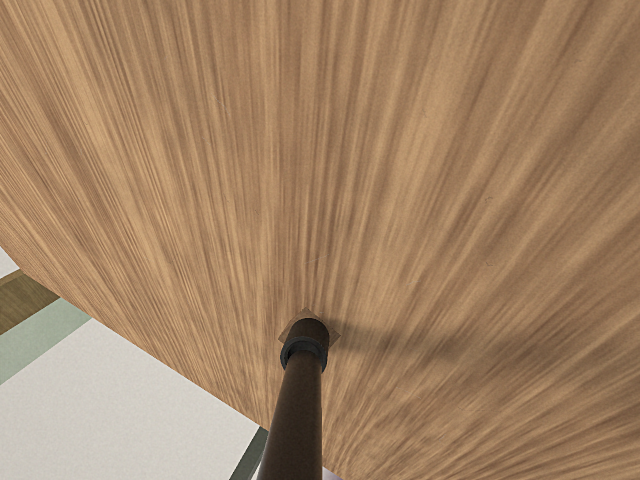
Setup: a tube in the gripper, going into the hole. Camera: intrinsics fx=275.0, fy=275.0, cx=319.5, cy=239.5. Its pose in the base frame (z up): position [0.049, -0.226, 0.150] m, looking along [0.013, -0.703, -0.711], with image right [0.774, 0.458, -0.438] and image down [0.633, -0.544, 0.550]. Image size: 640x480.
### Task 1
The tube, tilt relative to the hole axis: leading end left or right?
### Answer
left
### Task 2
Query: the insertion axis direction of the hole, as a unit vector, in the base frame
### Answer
[0.00, -0.59, -0.81]
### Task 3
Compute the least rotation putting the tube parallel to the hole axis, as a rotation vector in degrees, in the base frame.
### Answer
[8, 1, 0]
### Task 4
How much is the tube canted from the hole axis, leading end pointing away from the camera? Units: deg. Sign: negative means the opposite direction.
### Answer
8
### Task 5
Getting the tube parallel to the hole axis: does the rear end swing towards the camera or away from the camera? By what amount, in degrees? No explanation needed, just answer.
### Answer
away, 8°
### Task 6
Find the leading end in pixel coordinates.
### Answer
[304, 367]
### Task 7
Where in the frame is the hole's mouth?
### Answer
[303, 359]
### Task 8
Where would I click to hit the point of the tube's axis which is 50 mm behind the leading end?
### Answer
[297, 415]
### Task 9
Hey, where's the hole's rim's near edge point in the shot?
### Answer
[307, 343]
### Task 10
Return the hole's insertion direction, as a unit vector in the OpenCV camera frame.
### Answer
[0.08, -0.12, 0.99]
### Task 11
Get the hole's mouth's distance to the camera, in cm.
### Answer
20.9 cm
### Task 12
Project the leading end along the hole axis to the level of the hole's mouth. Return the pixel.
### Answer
[305, 359]
